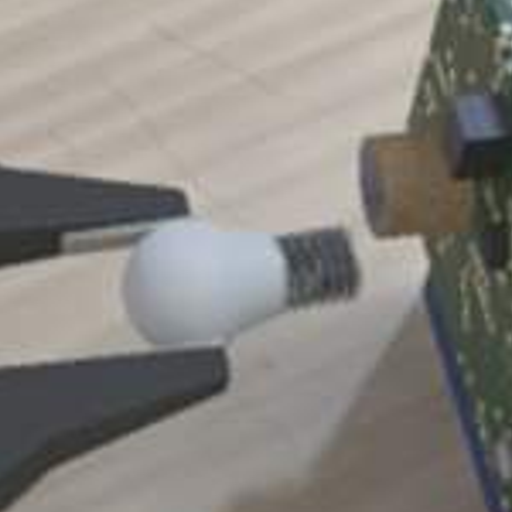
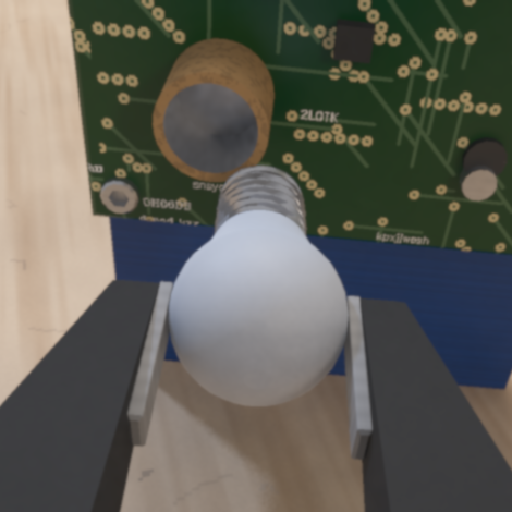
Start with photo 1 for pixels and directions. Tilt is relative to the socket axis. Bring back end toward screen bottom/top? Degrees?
Toward screen top, 2.7°
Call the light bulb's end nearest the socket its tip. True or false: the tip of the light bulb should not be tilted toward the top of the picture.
True
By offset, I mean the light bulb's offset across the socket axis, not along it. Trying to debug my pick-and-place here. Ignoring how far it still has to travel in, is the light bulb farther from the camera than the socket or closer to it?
Farther
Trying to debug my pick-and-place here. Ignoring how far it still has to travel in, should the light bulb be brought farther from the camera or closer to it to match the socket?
Closer
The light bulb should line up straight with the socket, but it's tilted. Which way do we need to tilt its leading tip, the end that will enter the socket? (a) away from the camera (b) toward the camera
b
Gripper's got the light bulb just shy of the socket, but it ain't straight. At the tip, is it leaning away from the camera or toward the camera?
Away
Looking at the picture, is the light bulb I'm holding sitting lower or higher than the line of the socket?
lower
